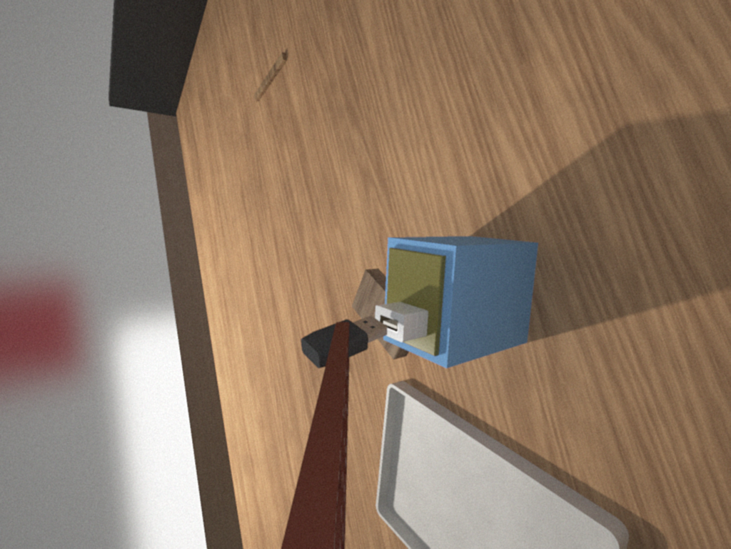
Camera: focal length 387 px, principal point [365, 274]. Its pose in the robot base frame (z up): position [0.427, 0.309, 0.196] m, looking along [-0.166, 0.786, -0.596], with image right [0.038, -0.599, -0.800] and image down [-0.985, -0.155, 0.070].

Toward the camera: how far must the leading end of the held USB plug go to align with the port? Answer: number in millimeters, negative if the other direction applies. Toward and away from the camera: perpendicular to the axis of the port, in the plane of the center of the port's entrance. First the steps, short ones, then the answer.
Leading end at [379, 324], port at [388, 323]
Gap along the axis ≈ 5.5 mm
Pushed straight in, it lands at [388, 323]
Its miss has a component of 0.1 px away from the camera
Scale that way ≈ 1.38 px/mm
Offset = 0.1 / 1.38 = 0.1 mm
=> 0.1

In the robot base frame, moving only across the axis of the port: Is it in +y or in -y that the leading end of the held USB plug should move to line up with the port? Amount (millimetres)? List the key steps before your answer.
Move down in the image ≈ 0.1 mm, along [-0.93, -0.37, 0.00]
Move away from the camera ≈ 0.0 mm, along [-0.37, 0.93, 0.00]
y: 0.1 × -0.37 + 0.0 × 0.93 = 0.0 mm
=> 0.0 mm

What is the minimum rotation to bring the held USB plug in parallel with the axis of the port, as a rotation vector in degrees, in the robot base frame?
[1, 11, 0]

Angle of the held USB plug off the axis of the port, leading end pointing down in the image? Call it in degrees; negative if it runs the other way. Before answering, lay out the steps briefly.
Leading end at [379, 324]
30 mm back along its center line: [321, 348]
If it were straight, that would be at [320, 335]
The difference has a component of 12.6 px down in the image
At about 2.51 px/mm, that's 12.6 / 2.51 = 5.0 mm
Its back end leans asin(5.0 / 30) = 10° that way, so its leading end points up in the image
=> -10

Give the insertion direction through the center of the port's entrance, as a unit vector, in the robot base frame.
[0.00, 0.00, -1.00]

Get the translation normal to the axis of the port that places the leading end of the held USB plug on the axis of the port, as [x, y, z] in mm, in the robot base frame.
[-0.1, -0.1, 0.0]

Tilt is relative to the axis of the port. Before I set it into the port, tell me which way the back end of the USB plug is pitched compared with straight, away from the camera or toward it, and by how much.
Away from the camera by 5°

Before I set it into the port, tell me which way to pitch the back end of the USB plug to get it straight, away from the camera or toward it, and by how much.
Toward the camera by 5°

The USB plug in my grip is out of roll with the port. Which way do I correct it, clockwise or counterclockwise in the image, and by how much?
Counterclockwise, by 11°.

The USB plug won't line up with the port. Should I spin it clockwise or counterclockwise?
Spin it 11° counterclockwise.
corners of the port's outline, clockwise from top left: [380, 314], [398, 321], [397, 332], [379, 324]
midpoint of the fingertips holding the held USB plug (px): [343, 336]
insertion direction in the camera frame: [0.80, -0.07, 0.60]
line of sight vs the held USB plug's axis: 58 deg
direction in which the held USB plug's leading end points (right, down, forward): [0.80, -0.25, 0.55]
